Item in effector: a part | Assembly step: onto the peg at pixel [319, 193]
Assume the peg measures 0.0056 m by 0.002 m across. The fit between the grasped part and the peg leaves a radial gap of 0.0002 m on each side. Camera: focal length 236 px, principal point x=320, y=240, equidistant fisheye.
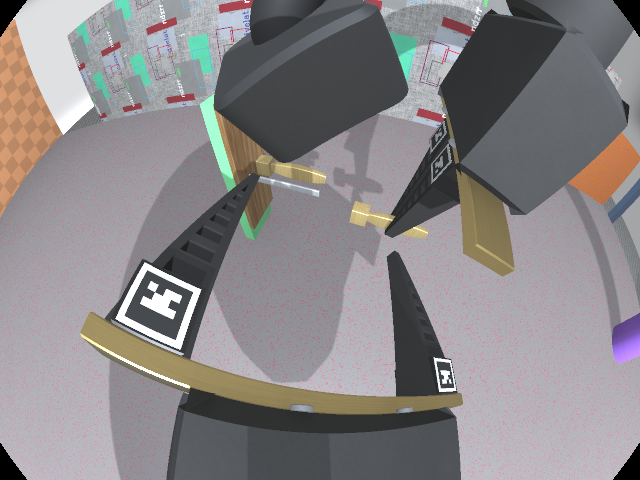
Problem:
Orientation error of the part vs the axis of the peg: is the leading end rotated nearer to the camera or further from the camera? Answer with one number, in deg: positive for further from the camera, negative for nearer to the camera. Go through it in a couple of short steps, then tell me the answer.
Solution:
If it were straight, the part would be seen about 87° from end-on
It's seen about 88° from end-on
Its back end leans 88 - 87 = 1° further from the camera, so its leading end points nearer to the camera
So: -1
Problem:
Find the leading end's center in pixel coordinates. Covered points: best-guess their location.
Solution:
x=351, y=211
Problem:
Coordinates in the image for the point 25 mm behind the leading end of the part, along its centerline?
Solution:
x=386, y=222
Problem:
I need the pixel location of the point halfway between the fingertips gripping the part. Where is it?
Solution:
x=389, y=229
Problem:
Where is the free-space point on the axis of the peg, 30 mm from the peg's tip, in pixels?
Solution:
x=361, y=205
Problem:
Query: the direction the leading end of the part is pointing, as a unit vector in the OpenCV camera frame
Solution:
[-0.95, -0.29, 0.14]
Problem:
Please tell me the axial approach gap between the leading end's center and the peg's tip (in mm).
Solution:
24.5
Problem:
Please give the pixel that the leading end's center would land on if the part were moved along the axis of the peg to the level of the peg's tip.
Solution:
x=318, y=202
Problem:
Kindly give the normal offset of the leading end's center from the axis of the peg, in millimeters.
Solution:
6.5
